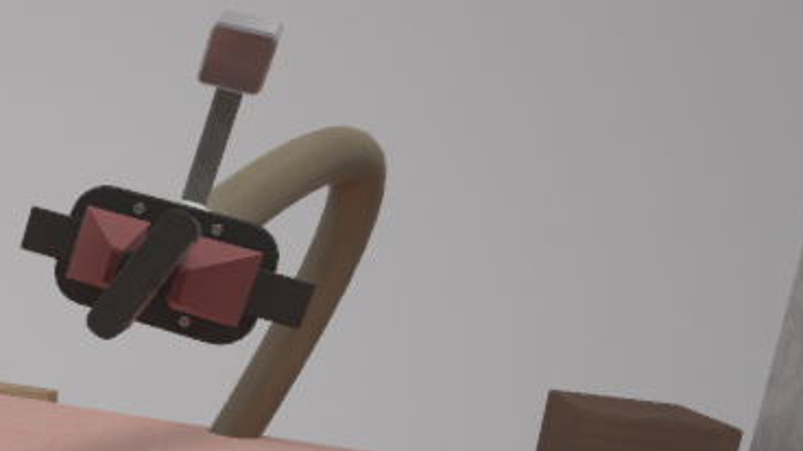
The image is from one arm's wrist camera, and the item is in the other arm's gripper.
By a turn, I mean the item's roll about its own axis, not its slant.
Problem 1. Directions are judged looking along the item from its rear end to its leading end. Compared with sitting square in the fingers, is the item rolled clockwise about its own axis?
No
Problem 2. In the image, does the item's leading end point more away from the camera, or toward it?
Toward
